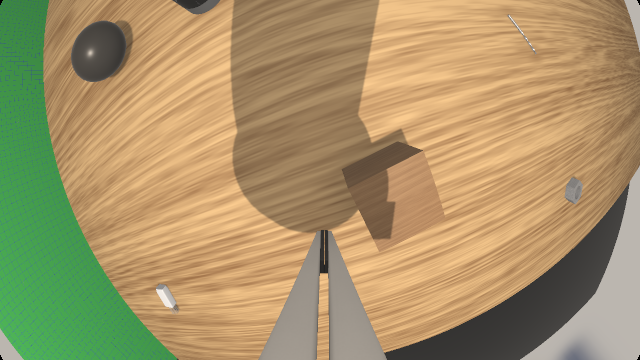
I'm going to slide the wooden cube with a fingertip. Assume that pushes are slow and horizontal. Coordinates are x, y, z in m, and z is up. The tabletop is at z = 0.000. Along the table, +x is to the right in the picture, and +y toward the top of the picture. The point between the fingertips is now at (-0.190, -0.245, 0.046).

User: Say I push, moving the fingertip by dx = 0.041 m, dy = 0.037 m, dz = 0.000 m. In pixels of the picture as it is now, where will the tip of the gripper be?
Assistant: (387, 186)

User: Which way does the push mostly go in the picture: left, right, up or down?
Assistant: right

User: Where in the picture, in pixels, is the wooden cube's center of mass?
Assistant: (390, 192)

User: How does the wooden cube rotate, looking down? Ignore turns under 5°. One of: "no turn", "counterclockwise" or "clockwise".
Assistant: clockwise

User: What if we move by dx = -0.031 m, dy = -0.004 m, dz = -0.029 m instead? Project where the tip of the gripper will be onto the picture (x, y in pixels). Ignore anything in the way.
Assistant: (286, 222)

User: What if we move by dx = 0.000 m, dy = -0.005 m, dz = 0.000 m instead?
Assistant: (324, 242)
